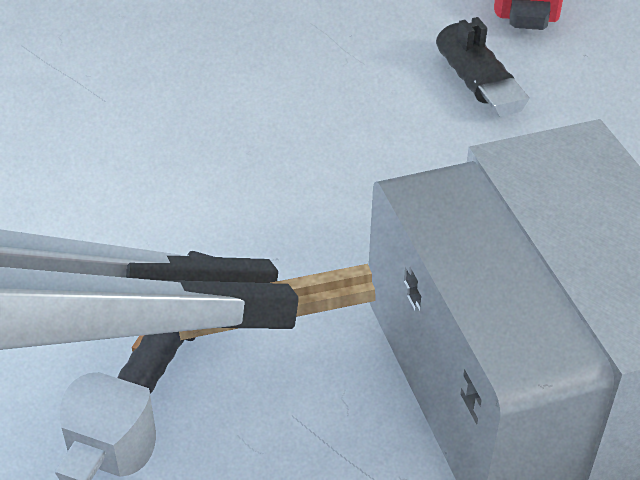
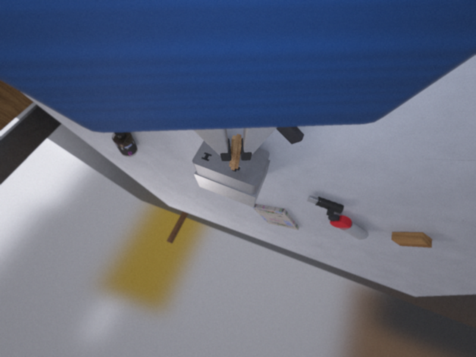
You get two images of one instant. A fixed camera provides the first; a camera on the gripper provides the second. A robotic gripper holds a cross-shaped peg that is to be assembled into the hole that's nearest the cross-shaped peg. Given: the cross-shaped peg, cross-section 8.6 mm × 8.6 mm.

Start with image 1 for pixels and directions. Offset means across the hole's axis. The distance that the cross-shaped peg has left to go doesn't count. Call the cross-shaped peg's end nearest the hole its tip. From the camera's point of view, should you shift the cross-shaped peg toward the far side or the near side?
The far side

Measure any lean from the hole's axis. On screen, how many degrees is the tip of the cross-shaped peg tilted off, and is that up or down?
2°, down

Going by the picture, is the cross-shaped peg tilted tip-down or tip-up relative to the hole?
tip-down

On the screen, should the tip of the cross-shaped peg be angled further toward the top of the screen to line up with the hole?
Yes

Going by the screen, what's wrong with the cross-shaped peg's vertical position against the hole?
It's high

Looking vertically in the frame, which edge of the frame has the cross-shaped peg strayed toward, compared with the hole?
The top edge

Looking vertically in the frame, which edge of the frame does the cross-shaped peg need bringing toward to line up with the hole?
The bottom edge

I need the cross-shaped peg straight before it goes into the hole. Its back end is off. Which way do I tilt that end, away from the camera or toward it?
Toward the camera.

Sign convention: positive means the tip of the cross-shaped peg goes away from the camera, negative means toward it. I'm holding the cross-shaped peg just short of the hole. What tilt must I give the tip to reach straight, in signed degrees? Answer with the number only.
5
